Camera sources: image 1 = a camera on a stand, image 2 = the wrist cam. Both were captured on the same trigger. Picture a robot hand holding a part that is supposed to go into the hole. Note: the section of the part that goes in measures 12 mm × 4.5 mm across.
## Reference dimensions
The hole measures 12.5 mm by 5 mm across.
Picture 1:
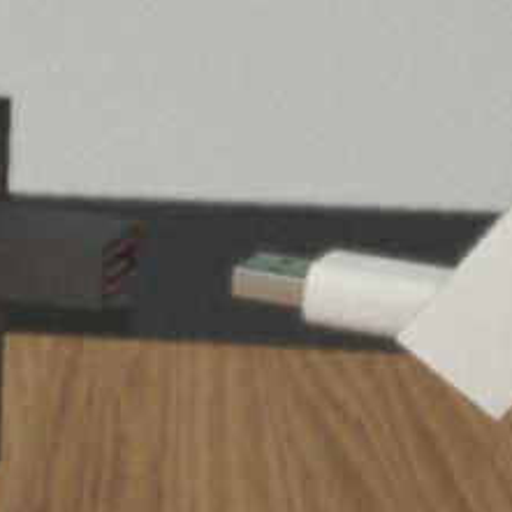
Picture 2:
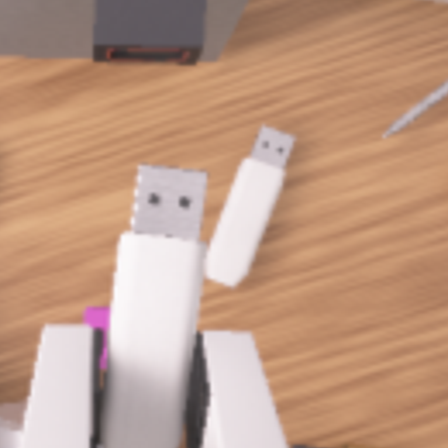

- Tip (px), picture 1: [245, 273]
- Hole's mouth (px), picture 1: [121, 264]
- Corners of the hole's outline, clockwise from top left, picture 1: [108, 258], [135, 241], [133, 270], [107, 288]
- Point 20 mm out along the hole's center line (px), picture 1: [242, 280]
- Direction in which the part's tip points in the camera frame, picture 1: [-0.84, -0.20, 0.50]
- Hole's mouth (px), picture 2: [146, 55]
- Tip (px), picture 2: [172, 168]
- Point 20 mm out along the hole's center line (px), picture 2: [141, 174]
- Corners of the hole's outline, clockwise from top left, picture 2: [110, 50], [184, 51], [181, 60], [110, 58]
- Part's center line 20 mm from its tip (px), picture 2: [158, 283]
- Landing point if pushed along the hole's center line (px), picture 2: [178, 56]
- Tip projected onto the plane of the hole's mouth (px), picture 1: [132, 258]
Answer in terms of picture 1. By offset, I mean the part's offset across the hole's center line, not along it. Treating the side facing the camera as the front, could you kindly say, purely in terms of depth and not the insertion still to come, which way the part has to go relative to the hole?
Toward the front
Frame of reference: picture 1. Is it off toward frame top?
Yes
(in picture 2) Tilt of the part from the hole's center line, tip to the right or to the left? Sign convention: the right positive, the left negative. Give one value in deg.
+4
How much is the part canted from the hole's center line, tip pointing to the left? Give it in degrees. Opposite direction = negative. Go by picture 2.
-4
